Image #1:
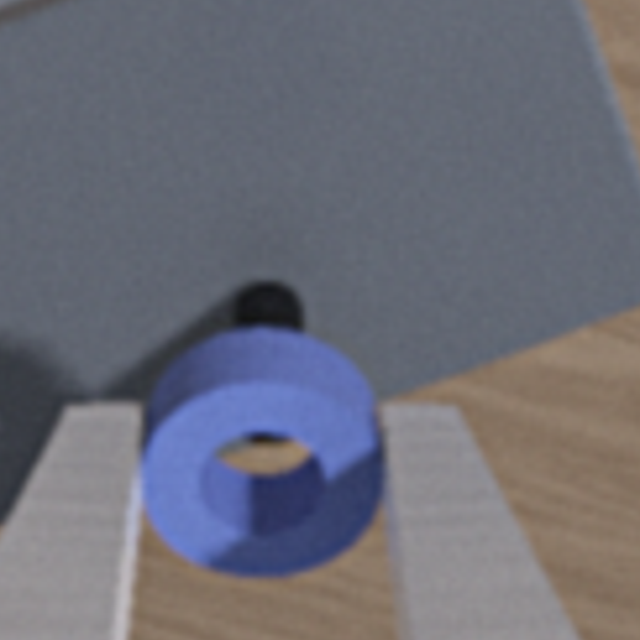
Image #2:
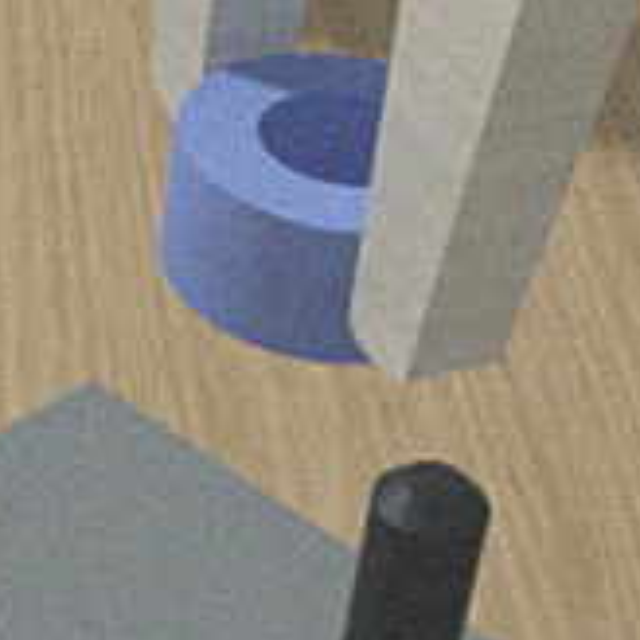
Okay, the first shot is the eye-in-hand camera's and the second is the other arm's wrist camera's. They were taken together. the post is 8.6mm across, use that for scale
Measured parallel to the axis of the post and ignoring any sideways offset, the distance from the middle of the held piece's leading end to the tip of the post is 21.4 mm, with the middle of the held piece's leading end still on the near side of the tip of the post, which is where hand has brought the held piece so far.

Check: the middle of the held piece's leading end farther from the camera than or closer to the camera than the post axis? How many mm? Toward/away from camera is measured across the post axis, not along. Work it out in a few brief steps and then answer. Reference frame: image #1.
Image #1: leading end at (262, 425), post at (269, 422)
Image #2: leading end at (322, 269), post at (435, 481)
Let g be the gap along the axis, d the offset away from image #1's camera, and s the offset to the right in image #1
s ≈ -0.7 mm
In image #1 it looks 0.3 mm out along the axis: 0.53 g + 0.85 d = 0.3
In image #2 it looks 11.7 mm out along the axis: 0.79 g + 0.37 d + 0.48 s = 11.7
Solving: g = 21.3 mm, d = -12.9 mm
Answer: closer, 12.9 mm
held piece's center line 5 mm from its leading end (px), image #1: (262, 454)
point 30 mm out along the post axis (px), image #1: (270, 590)
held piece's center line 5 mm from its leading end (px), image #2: (333, 205)
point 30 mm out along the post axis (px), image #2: (514, 122)
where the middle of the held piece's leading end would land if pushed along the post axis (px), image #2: (276, 524)
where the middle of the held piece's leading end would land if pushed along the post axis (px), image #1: (262, 317)
